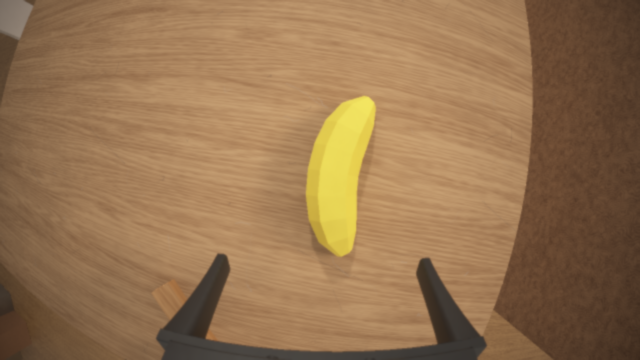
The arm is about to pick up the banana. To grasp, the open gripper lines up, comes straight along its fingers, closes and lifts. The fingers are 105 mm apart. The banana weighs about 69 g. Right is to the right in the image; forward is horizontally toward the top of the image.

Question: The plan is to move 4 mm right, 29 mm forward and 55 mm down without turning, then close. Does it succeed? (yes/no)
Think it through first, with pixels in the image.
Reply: Open fingertips: (257, 200) and (400, 203)
Their height above the table: 10 mm
Way in: clear.
The fingers overlap it by 22 mm from their tips.
Width at the pads: 34 mm
Once gripped, the pads press on it head-on.
Weight: about 69 g
Center of mass: (338, 173)
The pads can hold that.
Answer: yes
